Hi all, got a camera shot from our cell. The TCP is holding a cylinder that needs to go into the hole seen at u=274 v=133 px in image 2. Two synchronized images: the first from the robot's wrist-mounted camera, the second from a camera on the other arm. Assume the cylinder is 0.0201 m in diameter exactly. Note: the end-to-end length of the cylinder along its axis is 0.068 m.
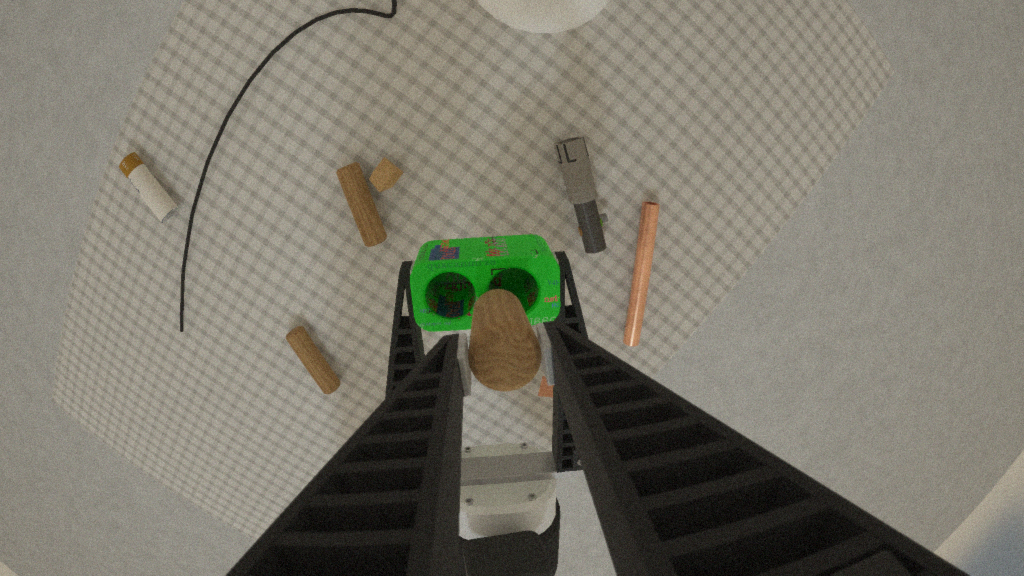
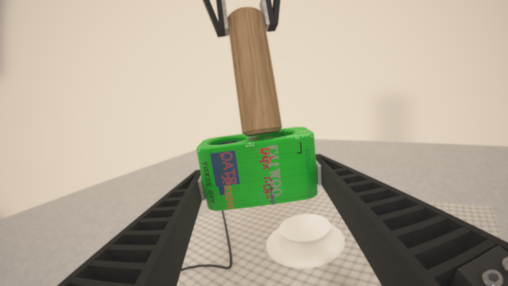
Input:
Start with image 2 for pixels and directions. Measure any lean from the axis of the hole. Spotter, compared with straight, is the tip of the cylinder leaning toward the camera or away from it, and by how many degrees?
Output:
Toward the camera, 13°
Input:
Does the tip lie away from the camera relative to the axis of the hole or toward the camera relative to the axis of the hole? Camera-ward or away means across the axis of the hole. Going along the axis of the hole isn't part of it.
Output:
toward
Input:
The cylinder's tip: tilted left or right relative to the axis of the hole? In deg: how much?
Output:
right, 1°
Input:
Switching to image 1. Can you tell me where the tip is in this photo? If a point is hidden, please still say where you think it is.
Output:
[497, 313]
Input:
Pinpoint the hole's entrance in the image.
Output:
[513, 292]
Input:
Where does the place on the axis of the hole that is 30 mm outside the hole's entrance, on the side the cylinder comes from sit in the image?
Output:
[520, 324]
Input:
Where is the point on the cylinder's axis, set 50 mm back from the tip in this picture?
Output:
[502, 342]
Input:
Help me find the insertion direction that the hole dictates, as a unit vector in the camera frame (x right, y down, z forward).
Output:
[-0.08, -0.36, 0.93]
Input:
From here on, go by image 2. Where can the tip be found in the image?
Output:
[262, 133]
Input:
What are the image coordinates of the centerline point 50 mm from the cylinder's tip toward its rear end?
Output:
[249, 42]
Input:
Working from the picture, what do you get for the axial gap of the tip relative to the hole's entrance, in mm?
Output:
2.1 mm
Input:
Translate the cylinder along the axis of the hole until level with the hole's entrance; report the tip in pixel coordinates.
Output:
[263, 137]
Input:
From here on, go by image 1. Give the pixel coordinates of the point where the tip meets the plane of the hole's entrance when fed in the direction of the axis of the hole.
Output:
[497, 311]
